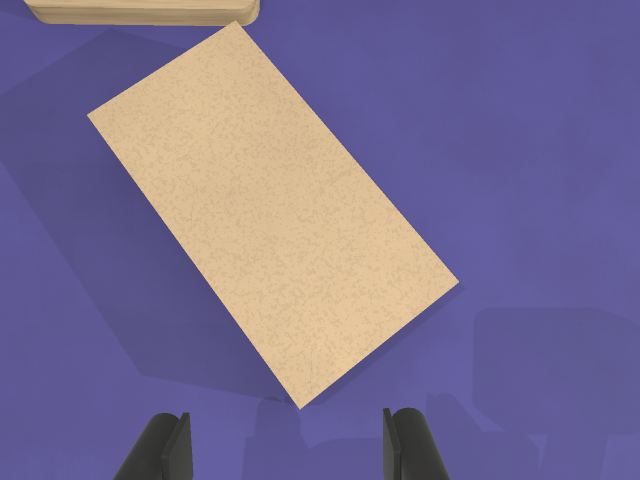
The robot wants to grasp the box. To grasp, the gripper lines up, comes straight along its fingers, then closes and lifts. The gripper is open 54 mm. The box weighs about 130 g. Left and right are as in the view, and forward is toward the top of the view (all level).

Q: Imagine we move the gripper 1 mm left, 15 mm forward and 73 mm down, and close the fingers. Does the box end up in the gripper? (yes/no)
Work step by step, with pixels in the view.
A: Open fingertips: (232, 389) and (360, 386)
Their height above the table: 23 mm
Way in: clear.
The fingers overlap it by 15 mm from their tips.
They meet a corner or a slope.
That's too steep for friction to hold.
Answer: no

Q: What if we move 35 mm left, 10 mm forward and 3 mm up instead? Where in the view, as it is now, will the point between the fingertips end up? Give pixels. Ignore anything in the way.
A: (164, 404)
